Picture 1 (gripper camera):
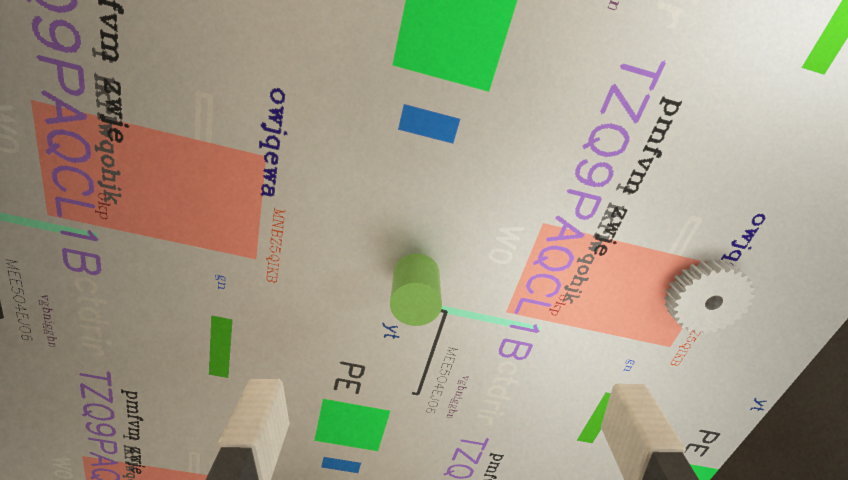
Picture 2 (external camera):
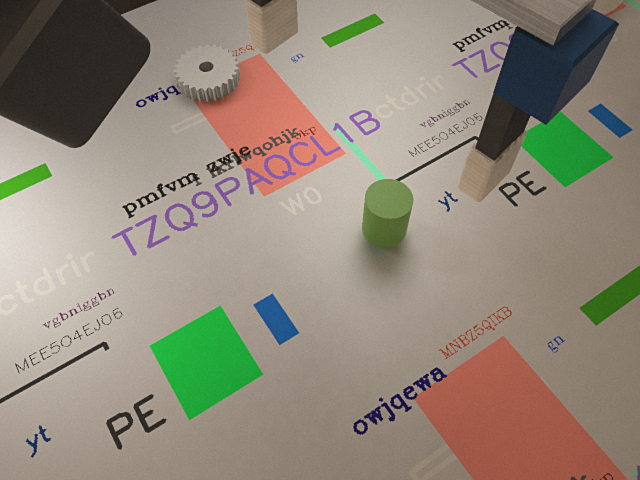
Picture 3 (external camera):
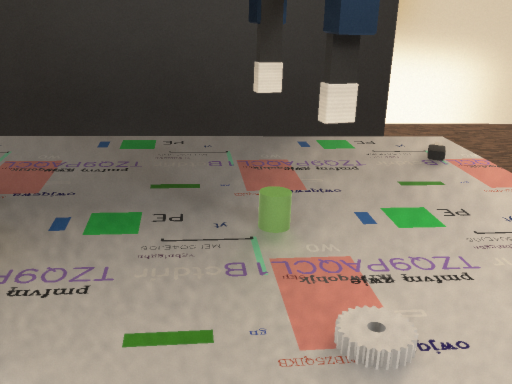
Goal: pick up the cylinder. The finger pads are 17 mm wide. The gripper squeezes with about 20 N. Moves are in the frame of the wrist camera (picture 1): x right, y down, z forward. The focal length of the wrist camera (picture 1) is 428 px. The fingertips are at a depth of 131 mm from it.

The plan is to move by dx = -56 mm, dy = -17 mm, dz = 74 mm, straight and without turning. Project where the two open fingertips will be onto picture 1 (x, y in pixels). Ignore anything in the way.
(219, 307) and (424, 310)

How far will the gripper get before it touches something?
About 82 mm
